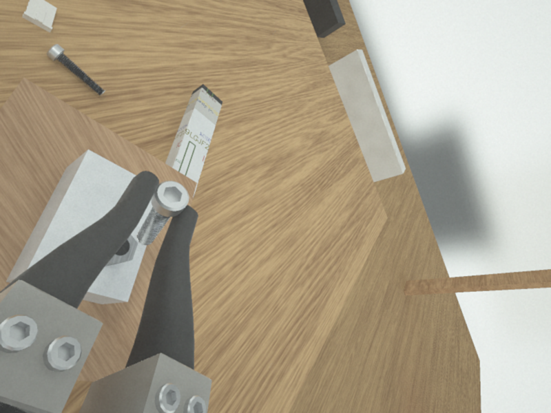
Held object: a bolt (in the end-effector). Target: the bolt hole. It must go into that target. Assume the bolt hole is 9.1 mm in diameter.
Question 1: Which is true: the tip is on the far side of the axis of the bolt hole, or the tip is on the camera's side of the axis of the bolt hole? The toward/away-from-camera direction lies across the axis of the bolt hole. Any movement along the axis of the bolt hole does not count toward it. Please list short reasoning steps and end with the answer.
Tip at (145, 237), bolt hole at (120, 246)
Gap along the axis ≈ 11.5 mm
Pushed straight in, it lands at (133, 241)
Its miss has a component of 13.5 px away from the camera
Scale that way ≈ 2.05 px/mm
Offset = 13.5 / 2.05 = 6.6 mm
=> Far side
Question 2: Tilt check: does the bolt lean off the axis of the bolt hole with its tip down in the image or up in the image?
Down
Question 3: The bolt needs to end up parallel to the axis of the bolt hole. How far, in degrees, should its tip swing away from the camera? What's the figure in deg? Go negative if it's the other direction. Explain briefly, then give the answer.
Tip at (145, 237)
30 mm back along its center line: (162, 211)
If it were straight, that would be at (183, 225)
The difference has a component of 12.9 px towards the camera
At about 2.12 px/mm, that's 12.9 / 2.12 = 6.1 mm
Its rear end leans asin(6.1 / 30) = 12° that way, so its tip points away from the camera
=> -12
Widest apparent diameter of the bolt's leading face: 17 px
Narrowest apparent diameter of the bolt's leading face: 15 px
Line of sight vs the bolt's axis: 23°
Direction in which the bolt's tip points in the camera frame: [-0.52, 0.42, 0.74]
